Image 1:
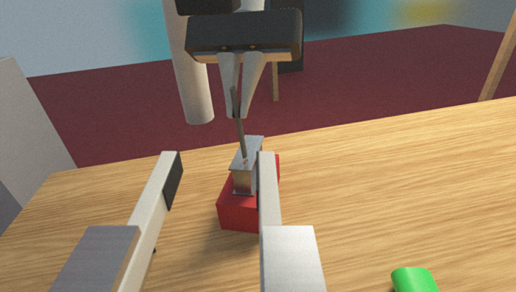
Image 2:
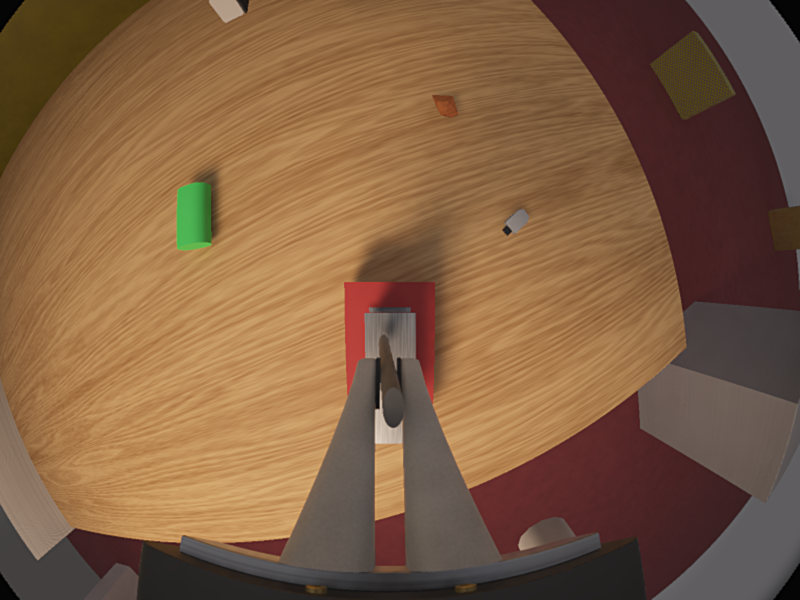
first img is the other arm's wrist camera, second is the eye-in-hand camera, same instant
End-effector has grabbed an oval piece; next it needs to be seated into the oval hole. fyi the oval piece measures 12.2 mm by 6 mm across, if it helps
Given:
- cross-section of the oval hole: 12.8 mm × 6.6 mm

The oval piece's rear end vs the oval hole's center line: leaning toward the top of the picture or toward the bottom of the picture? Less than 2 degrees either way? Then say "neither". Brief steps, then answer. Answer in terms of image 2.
Leading end at (383, 345)
50 mm back along its center line: (387, 367)
If it were straight, that would be at (382, 369)
The difference has a component of 1.5 px toward the top of the picture
At about 2.33 px/mm, that's 1.5 / 2.33 = 0.6 mm
Its rear end leans asin(0.6 / 50) = 1° that way, so its leading end points toward the bottom of the picture
=> neither

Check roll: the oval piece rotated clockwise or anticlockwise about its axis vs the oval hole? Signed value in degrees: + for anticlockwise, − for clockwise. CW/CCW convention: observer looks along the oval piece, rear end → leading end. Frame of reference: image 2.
0

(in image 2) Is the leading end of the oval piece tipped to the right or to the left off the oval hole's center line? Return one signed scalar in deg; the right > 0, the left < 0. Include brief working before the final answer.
Leading end at (383, 345)
50 mm back along its center line: (387, 367)
If it were straight, that would be at (382, 369)
The difference has a component of 5.1 px to the right
At about 2.44 px/mm, that's 5.1 / 2.44 = 2.1 mm
Its rear end leans asin(2.1 / 50) = 2° that way, so its leading end points to the left
=> -2
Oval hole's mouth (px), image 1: (245, 161)
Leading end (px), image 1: (244, 156)
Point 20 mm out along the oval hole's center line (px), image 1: (244, 149)
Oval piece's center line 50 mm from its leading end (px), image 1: (238, 122)
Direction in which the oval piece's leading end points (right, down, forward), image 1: [0.13, 0.83, 0.54]
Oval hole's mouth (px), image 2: (384, 341)
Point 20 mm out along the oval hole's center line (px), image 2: (383, 348)
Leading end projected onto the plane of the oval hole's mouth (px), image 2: (384, 342)
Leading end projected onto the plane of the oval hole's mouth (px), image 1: (245, 161)

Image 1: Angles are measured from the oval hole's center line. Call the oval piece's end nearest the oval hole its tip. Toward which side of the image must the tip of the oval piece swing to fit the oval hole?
Left
